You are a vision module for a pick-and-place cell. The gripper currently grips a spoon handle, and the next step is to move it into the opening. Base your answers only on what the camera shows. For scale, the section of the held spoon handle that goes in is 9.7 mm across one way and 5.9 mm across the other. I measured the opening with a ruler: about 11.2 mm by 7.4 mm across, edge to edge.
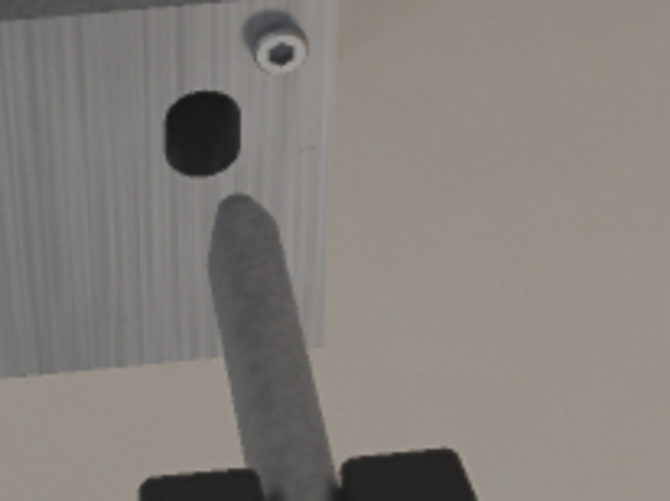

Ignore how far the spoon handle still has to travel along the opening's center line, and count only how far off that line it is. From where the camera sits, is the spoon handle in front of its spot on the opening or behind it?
in front
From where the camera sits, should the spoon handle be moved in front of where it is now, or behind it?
behind
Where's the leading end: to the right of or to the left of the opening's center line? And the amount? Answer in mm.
right, 1 mm
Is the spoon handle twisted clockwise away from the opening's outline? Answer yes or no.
Yes
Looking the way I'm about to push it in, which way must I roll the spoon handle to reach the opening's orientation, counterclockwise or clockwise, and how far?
Counterclockwise, 6°.
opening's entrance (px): (202, 134)
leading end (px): (235, 217)
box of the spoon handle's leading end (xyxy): [214, 193, 256, 240]
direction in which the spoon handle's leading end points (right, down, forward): [-0.09, -0.61, 0.79]
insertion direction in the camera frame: [-0.09, -0.61, 0.79]
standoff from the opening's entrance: 14 mm
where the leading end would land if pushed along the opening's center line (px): (214, 116)
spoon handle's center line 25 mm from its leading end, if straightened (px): (281, 430)
